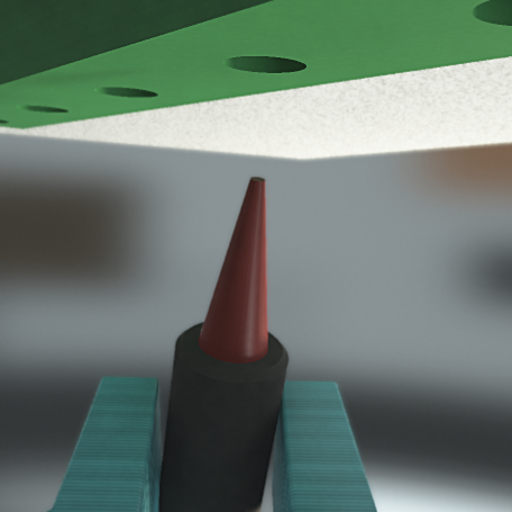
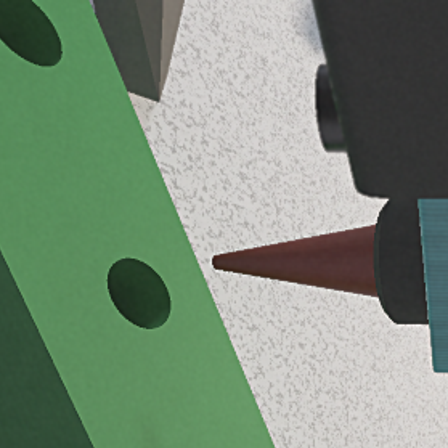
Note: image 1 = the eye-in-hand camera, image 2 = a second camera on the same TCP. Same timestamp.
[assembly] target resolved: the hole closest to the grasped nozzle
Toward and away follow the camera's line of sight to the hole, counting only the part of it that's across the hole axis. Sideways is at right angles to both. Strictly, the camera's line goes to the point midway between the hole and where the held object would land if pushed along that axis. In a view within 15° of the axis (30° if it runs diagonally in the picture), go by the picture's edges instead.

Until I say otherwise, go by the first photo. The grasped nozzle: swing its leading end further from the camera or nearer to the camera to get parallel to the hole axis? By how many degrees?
19 degrees further
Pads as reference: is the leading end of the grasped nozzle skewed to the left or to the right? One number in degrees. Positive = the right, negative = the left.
+6
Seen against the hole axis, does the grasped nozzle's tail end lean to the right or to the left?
Left
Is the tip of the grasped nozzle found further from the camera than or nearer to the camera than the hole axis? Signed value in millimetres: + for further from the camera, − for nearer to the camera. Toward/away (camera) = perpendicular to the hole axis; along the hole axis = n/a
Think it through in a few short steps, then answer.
The first photo: leading end at (257,179), hole at (264,64)
The second photo: leading end at (215,262), hole at (140,293)
Let g be the gap along the axis, d the offset away from the first photo's camera, and s the offset to the right in the first photo
s ≈ -0.1 mm
In the first photo it looks 13.8 mm out along the axis: 0.98 g + 0.19 d = 13.8
In the second photo it looks 0.0 mm across the axis (down is positive): 0.87 d - 0.49 s = 0.0
Solving: g = 14.1 mm, d = -0.1 mm
Final answer: -0.1
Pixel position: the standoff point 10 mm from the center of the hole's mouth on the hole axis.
(260,146)
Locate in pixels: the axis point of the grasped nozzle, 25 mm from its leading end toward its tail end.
(232,350)
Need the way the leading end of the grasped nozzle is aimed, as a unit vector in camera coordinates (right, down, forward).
[0.13, -0.91, -0.40]
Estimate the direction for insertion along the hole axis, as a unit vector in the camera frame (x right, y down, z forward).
[0.05, -1.00, -0.08]
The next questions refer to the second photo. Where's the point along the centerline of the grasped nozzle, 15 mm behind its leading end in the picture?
(322,261)
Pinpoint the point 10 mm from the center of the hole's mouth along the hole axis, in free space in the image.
(193,271)
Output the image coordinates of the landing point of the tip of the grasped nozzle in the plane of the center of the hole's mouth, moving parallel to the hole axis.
(140,293)
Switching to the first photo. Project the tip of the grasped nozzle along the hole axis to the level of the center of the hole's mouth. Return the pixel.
(264,64)
